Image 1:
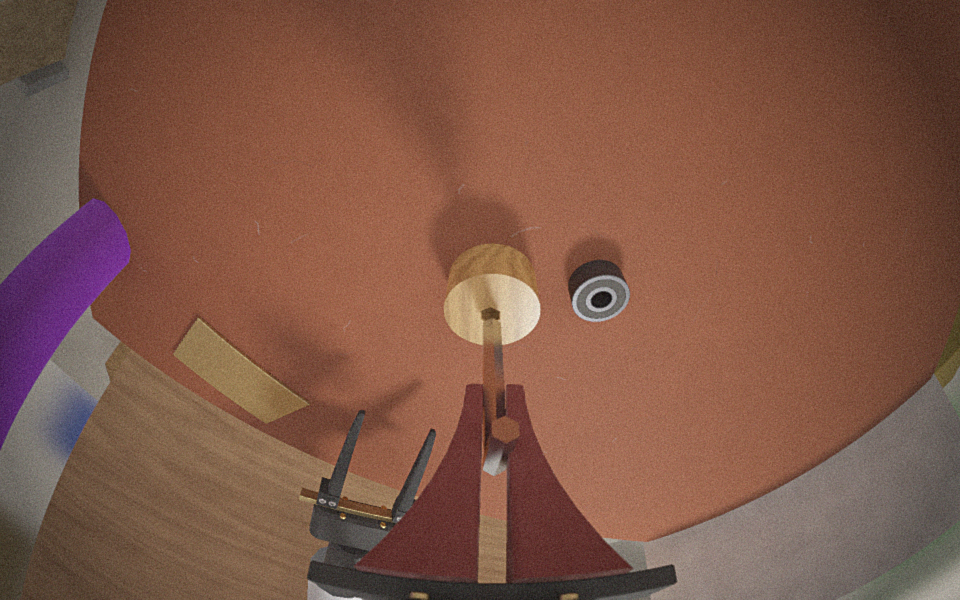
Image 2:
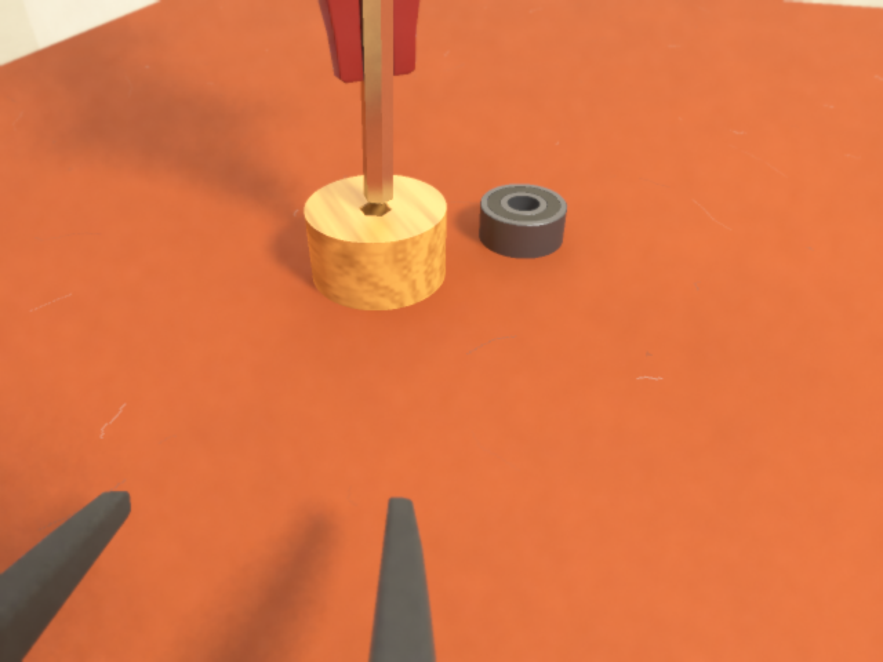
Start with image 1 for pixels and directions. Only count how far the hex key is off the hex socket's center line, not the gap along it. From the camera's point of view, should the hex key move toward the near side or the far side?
Toward the near side.
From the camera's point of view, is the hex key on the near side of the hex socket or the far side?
The far side.
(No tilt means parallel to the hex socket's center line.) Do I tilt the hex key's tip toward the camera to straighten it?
No.
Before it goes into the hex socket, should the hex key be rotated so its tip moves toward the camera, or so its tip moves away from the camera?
It should be rotated so its tip moves away from the camera.
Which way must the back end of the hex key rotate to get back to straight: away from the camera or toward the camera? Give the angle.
Toward the camera, 1.5°
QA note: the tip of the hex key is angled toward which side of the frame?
Left
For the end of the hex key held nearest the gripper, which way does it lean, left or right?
right
